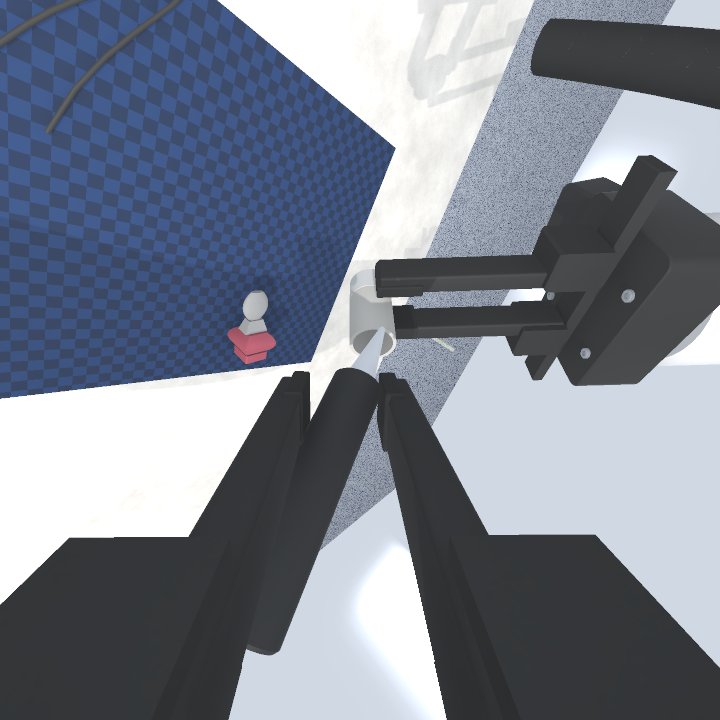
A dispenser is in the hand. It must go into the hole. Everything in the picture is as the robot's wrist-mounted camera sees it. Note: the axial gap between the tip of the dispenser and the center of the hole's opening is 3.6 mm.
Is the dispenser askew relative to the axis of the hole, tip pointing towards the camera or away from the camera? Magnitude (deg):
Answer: towards, 3°
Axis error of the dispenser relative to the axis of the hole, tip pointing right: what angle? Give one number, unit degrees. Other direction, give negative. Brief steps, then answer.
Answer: Tip at (382, 328)
50 mm back along its center line: (330, 445)
If it were straight, that would be at (392, 450)
The difference has a component of 63.2 px left
At about 3.35 px/mm, that's 63.2 / 3.35 = 18.9 mm
Its tail end leans asin(18.9 / 50) = 22° that way, so its tip points right
Answer: 22
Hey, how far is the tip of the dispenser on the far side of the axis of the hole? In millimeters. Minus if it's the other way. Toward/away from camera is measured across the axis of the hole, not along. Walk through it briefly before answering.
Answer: Tip at (382, 328), hole at (372, 343)
Gap along the axis ≈ 3.6 mm
Pushed straight in, it lands at (382, 322)
Its miss has a component of 21.1 px towards the camera
Scale that way ≈ 1.72 px/mm
Offset = 21.1 / 1.72 = 12.3 mm
Answer: -12.3
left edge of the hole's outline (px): (352, 345)
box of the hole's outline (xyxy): [352, 329, 392, 356]
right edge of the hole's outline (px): (393, 342)
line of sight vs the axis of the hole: 47°
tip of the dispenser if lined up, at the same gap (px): (373, 350)
